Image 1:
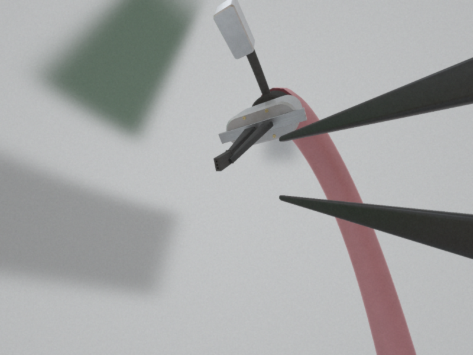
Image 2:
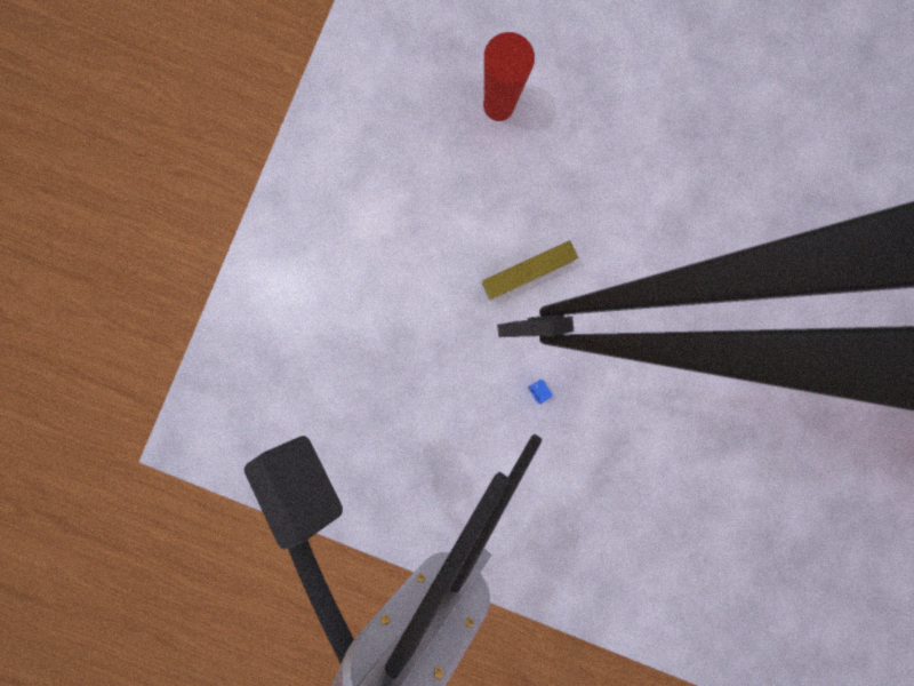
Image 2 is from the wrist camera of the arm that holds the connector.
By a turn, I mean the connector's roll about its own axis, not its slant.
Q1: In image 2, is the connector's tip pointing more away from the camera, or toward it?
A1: away
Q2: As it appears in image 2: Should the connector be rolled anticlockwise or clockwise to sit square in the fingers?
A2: clockwise
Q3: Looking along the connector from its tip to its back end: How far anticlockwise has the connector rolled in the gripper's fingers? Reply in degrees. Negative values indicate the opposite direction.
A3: -9
